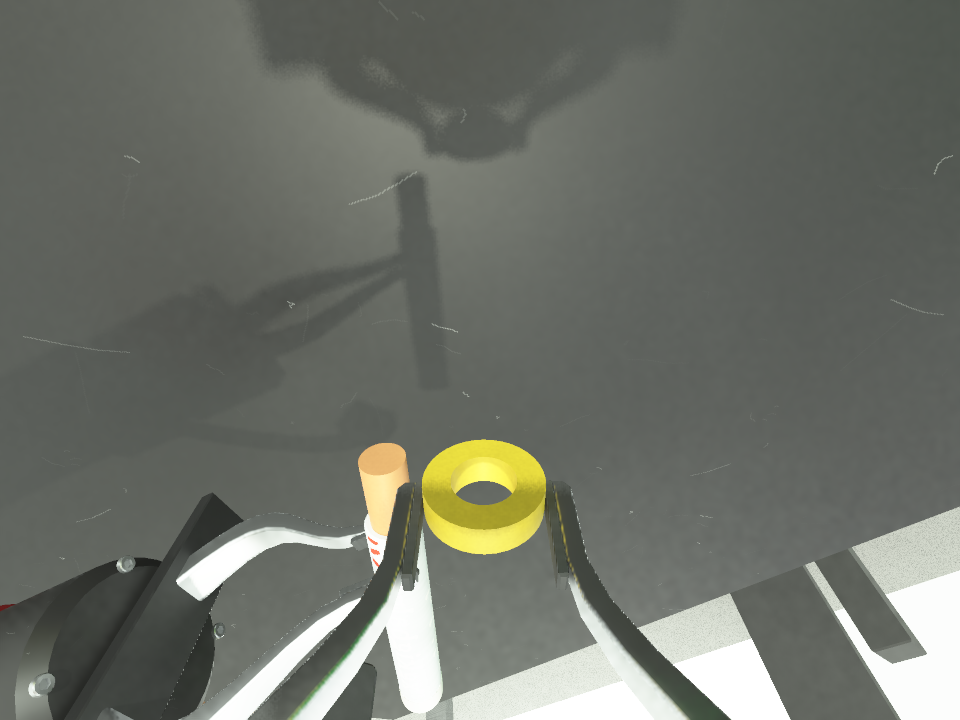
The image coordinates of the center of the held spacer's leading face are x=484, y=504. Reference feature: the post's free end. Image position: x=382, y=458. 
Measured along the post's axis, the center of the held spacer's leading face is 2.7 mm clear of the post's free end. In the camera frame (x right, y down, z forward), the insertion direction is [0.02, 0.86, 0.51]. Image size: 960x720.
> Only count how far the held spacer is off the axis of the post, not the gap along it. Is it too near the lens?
Yes
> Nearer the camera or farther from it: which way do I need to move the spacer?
Farther from it.
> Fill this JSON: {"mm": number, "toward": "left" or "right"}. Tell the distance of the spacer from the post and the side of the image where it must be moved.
{"mm": 20, "toward": "left"}
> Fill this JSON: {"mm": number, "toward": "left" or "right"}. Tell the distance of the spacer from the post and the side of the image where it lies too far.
{"mm": 20, "toward": "right"}
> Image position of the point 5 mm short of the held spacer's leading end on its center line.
x=483, y=485
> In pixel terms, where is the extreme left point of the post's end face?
x=358, y=461
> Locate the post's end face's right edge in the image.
x=405, y=455
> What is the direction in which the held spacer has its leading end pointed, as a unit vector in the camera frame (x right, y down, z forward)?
[0.01, 0.87, 0.49]
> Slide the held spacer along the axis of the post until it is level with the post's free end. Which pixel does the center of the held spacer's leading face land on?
x=484, y=513
